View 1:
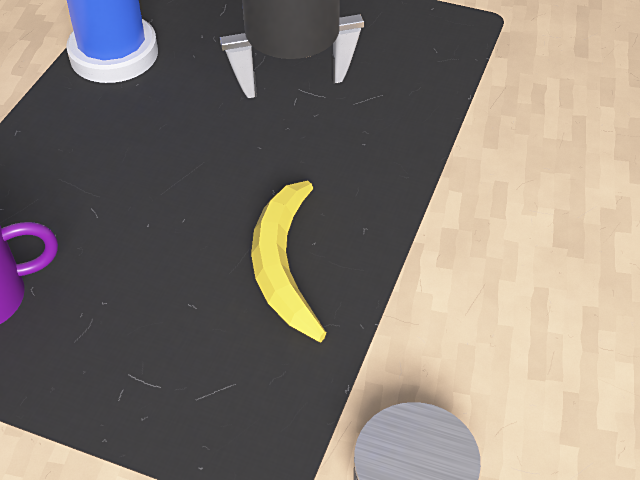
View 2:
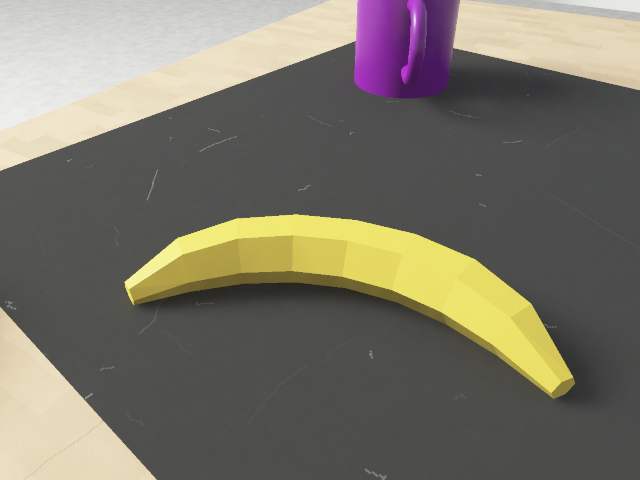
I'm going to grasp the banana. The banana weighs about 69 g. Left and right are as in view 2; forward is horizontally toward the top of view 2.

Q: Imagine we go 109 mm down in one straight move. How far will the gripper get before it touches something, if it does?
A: About 100 mm
